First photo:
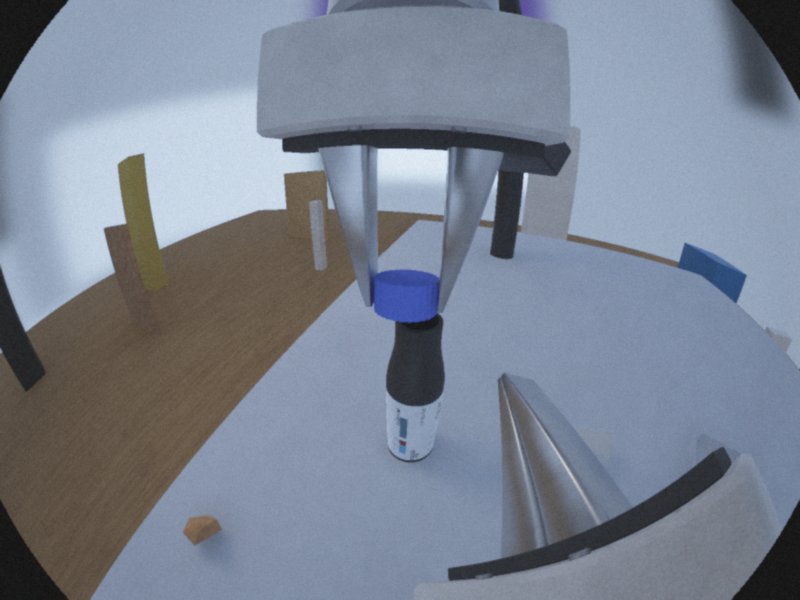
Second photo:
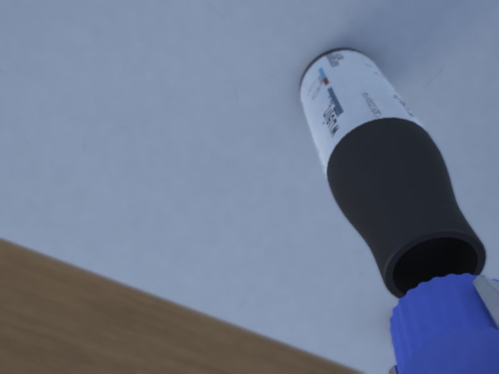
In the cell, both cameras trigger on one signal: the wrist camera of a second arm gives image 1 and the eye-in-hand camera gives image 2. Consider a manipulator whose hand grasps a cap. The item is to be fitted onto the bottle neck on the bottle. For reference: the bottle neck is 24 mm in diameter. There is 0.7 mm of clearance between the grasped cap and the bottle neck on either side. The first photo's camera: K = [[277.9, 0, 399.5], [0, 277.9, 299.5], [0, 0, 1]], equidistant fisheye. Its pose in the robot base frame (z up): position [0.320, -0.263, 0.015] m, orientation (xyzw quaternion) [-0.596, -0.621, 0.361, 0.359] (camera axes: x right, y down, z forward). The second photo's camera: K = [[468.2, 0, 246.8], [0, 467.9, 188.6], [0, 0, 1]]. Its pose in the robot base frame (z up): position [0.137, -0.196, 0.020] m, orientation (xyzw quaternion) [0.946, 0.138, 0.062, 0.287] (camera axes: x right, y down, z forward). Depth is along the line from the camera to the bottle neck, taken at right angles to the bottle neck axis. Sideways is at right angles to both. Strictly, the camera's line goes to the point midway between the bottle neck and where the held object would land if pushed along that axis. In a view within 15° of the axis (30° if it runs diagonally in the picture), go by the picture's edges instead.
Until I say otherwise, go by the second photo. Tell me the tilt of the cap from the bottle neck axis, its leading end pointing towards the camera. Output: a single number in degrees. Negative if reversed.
-8
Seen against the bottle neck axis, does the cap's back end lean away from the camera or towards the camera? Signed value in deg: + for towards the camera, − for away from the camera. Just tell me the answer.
8
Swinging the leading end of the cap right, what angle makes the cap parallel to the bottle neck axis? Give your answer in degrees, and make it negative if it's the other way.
-6
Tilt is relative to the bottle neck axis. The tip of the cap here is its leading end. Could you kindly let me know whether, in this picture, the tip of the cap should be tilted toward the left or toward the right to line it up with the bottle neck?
The tip should be tilted toward the left.
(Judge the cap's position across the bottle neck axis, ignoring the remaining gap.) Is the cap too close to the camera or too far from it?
Too far
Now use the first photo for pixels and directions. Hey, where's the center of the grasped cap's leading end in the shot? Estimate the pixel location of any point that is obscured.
(405, 309)
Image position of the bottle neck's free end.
(419, 319)
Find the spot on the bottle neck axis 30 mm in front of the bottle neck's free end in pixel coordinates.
(422, 261)
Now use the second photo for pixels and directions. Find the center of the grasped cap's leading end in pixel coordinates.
(455, 322)
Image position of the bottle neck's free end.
(434, 269)
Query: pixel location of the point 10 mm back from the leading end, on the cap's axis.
(467, 357)
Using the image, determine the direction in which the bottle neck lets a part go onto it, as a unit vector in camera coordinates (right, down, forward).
[-0.04, -0.56, 0.83]
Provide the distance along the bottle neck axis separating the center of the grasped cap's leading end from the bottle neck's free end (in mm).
8.7 mm
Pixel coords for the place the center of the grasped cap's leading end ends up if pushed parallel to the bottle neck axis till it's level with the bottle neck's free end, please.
(440, 294)
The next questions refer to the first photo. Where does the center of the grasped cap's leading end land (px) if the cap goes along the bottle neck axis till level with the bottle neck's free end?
(405, 325)
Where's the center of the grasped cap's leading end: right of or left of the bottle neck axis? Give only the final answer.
left
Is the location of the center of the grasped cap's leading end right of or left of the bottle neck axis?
left
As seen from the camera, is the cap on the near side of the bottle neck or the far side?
near
